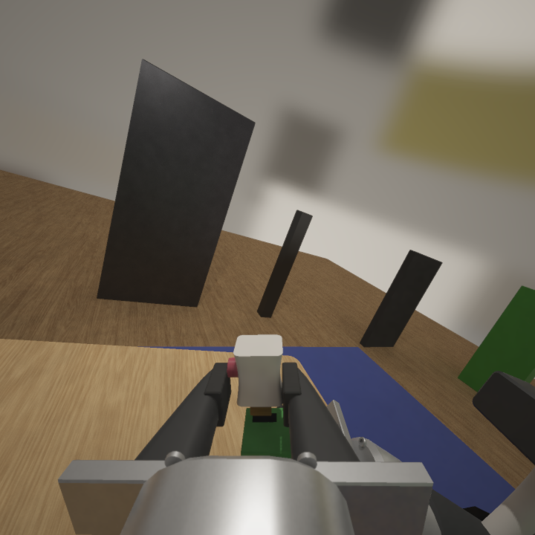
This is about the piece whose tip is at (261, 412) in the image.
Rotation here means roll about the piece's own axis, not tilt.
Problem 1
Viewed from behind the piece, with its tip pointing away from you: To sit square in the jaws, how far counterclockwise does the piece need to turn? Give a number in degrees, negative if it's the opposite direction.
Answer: 0
